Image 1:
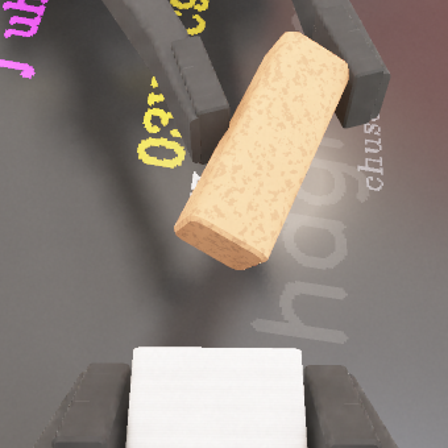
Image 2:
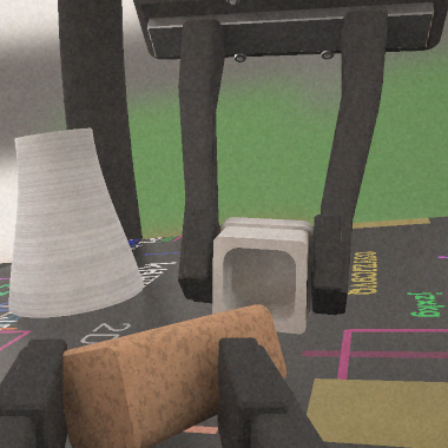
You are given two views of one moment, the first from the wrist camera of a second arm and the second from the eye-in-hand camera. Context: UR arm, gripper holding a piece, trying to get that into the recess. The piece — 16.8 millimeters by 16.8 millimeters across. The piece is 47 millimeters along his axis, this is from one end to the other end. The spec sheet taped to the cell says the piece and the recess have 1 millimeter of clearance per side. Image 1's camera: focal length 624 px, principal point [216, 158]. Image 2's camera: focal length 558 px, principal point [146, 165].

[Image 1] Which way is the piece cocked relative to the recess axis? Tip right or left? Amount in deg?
Left, 25 deg

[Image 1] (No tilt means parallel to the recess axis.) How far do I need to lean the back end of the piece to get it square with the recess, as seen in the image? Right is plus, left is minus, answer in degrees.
-25°

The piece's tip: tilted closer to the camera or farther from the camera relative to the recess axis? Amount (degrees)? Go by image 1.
Farther, 6 deg

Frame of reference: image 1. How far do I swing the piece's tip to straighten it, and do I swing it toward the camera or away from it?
6°, toward the camera

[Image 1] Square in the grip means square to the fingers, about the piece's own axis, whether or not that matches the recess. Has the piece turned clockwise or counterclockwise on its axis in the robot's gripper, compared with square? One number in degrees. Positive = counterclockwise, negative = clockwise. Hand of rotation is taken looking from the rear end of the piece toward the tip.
16

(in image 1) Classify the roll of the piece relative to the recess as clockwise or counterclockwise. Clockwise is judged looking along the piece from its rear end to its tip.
Counterclockwise

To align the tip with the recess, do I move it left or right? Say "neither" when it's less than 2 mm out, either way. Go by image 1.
neither

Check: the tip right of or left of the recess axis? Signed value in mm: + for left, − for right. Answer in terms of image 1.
0.2

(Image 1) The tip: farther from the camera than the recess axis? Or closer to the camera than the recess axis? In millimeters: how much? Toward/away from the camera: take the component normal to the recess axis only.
Farther, 7.5 mm
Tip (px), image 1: [216, 247]
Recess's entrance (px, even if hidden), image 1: [217, 369]
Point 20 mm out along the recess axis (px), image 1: [218, 252]
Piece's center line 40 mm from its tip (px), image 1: [296, 85]
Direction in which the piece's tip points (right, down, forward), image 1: [-0.43, 0.81, -0.40]
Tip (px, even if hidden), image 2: [247, 346]
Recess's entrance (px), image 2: [258, 284]
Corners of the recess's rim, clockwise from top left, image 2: [223, 246], [296, 251], [294, 323], [222, 316]
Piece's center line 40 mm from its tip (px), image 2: [121, 391]
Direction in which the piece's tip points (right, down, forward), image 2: [0.66, 0.06, 0.75]
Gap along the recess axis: 24.4 mm
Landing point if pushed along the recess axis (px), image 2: [258, 312]
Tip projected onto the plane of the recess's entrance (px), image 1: [215, 380]
